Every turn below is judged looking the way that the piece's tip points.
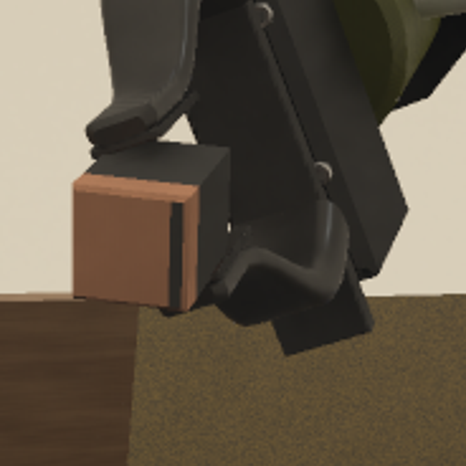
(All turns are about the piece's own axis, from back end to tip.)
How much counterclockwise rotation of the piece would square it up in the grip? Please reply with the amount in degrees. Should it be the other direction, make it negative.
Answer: -24.2

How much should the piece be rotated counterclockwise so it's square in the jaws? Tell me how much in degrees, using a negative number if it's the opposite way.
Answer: -24.2
